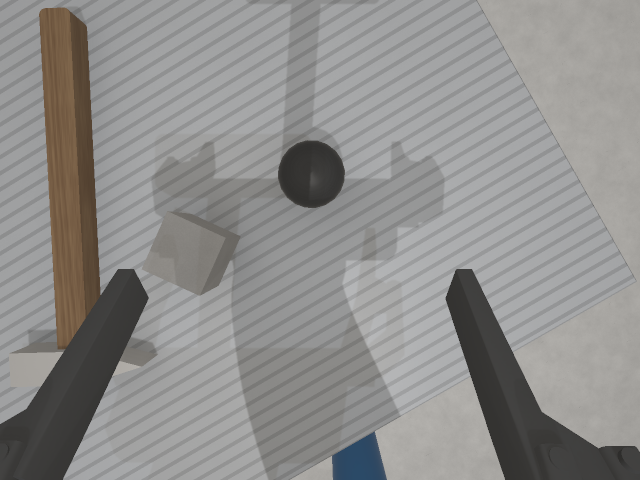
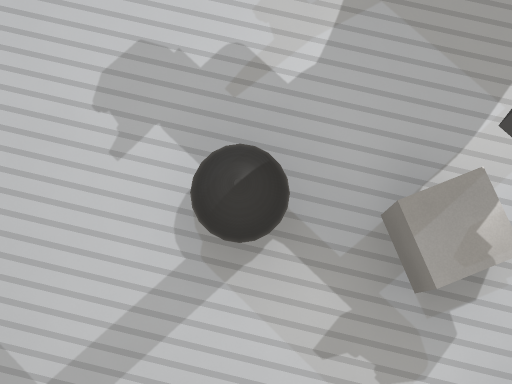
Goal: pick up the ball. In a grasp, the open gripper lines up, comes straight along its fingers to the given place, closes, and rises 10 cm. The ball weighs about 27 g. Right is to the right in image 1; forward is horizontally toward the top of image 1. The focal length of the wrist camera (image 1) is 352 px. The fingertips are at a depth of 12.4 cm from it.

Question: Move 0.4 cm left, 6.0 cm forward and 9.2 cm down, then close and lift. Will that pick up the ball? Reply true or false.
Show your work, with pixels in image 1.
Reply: Open fingertips: (211, 162) and (390, 161)
Their height above the table: 4.2 cm
Way in: clear.
The fingers overlap it by 0.8 cm from their tips.
They meet a corner or a slope.
That's too steep for friction to hold.
Answer: false

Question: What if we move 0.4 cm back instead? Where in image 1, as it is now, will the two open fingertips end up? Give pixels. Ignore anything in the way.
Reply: (142, 296) and (450, 297)

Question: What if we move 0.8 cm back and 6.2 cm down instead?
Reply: (202, 280) and (407, 280)

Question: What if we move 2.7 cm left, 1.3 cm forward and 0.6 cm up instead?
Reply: (51, 248) and (375, 248)

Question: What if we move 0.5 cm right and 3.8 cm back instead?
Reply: (158, 389) and (464, 390)
